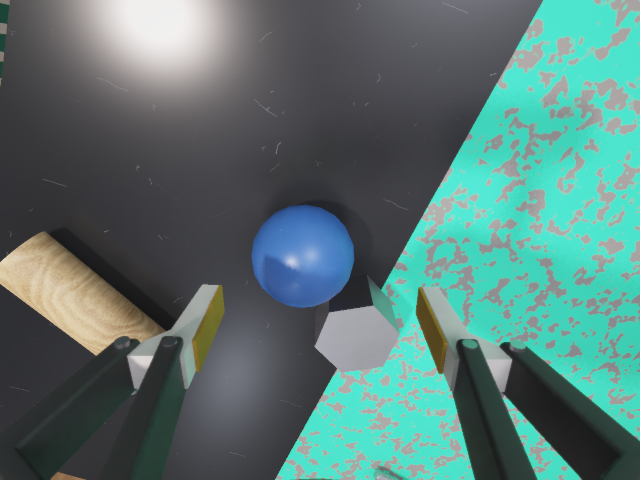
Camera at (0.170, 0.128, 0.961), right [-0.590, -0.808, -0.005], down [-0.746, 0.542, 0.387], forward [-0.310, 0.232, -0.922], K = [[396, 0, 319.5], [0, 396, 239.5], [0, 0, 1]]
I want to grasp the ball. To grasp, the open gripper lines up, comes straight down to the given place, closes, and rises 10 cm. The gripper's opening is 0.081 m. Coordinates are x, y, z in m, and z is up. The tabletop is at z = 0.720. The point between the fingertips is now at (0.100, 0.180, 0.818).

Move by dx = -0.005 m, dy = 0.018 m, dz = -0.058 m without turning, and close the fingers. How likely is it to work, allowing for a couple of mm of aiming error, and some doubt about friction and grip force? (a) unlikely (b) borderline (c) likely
b

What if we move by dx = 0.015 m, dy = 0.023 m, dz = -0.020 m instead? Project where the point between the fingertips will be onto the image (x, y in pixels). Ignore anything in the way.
(261, 278)

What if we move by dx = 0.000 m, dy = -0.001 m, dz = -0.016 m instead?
(321, 280)

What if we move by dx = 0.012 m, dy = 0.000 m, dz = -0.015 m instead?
(304, 262)

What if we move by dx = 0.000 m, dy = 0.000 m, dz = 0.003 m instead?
(320, 303)
